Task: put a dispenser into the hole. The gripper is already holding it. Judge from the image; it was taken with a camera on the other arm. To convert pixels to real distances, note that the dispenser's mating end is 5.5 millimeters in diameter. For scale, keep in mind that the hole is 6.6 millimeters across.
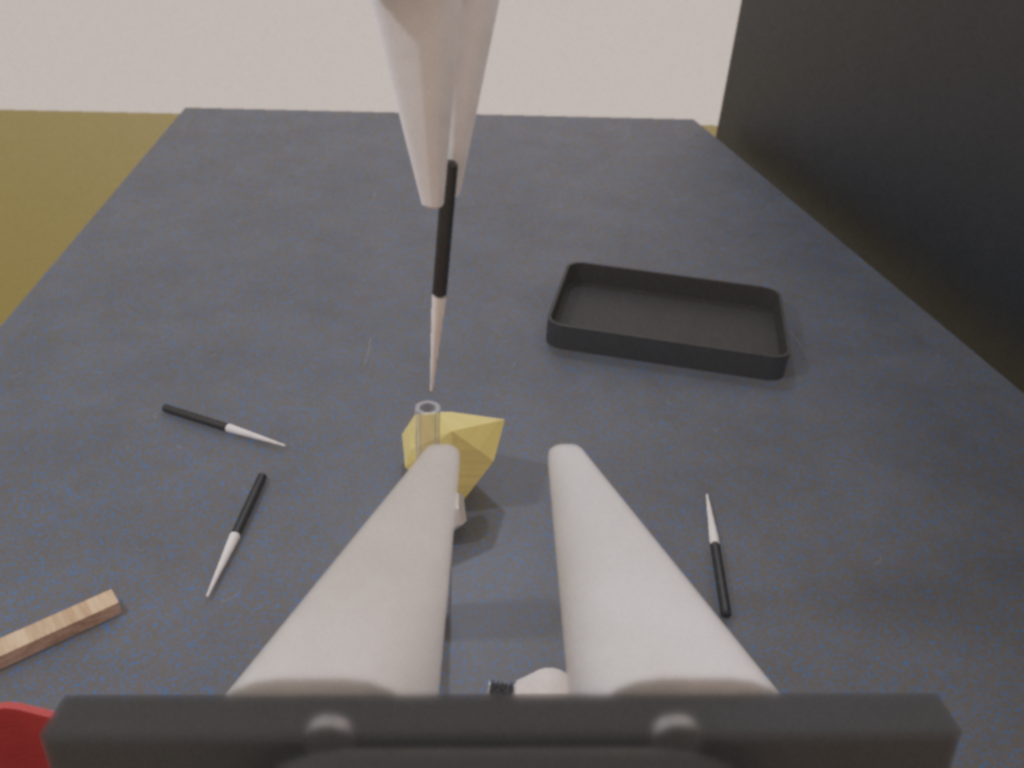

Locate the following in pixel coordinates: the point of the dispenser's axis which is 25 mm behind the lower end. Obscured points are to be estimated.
(435, 337)

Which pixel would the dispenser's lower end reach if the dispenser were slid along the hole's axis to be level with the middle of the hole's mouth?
(431, 403)

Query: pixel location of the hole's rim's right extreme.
(435, 407)

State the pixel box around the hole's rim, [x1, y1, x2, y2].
[419, 403, 435, 412]

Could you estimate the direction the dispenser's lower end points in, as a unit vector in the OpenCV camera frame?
[-0.12, 0.82, 0.56]

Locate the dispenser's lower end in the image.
(431, 390)

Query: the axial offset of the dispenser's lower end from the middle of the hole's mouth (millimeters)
6.7

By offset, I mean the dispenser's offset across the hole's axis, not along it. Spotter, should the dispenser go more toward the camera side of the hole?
Yes

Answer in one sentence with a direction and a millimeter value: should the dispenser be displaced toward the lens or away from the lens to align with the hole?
It should be displaced 2.8 mm toward the lens.

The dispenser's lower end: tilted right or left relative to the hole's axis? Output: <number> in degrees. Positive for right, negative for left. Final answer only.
-4

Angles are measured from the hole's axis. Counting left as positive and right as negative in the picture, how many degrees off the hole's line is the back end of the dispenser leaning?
-4°

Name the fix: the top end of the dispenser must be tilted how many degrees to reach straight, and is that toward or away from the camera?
2 degrees away from the camera

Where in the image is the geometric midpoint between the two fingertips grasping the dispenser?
(441, 201)

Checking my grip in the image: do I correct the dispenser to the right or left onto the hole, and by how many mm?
Left, 1.5 mm

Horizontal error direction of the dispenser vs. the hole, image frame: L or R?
R

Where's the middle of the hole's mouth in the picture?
(427, 407)
